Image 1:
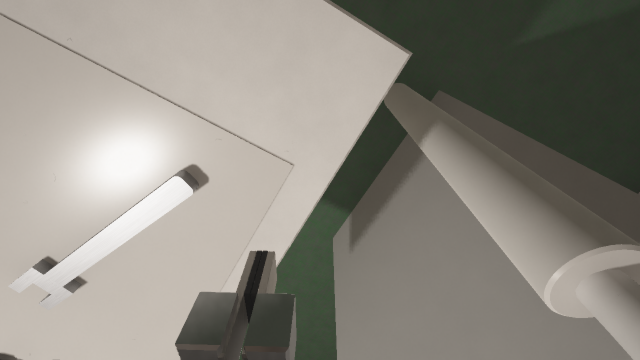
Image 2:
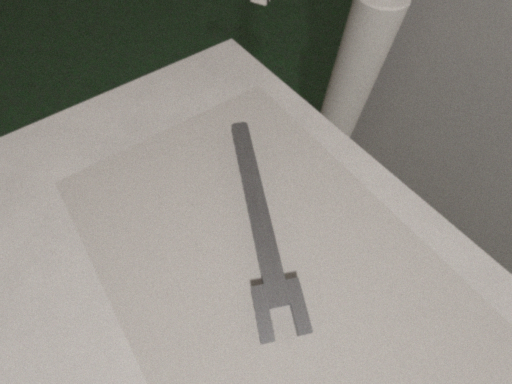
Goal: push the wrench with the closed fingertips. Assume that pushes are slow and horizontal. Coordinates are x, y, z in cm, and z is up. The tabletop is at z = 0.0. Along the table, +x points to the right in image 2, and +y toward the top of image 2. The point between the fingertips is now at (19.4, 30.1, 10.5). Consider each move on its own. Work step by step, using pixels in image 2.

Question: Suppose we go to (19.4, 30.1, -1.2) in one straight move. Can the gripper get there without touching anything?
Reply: Path of the gripper's tip: (260, 1) to (257, 93)
Height above the table: 10.5 cm to -1.2 cm
After 10.5 cm, a finger hits the table at (252, 83).
Answer: No.

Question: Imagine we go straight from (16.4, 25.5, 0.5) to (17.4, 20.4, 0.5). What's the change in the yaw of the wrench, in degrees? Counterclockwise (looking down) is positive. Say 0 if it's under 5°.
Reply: Center of mass: (260, 221)
Path: (232, 107) to (239, 139)
Looking along the push, its line passes 0.2 cm right of the center of mass.
That leaves almost no lever to turn it.
Answer: 0

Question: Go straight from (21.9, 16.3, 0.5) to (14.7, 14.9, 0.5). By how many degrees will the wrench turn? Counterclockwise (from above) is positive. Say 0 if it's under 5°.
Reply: Center of mass: (260, 221)
Path: (280, 170) to (212, 180)
Looking along the push, its line passes 5.5 cm right of the center of mass.
Pushing on the right turns it counterclockwise.
Answer: 27

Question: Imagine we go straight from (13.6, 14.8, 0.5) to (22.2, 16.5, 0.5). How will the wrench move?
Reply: Center of mass: (260, 221)
Path: (201, 181) to (283, 168)
Looking along the push, its line passes 5.6 cm left of the center of mass.
Pushing on the left turns it clockwise.
Answer: It slides, and turns clockwise by about 25° (seen from above).
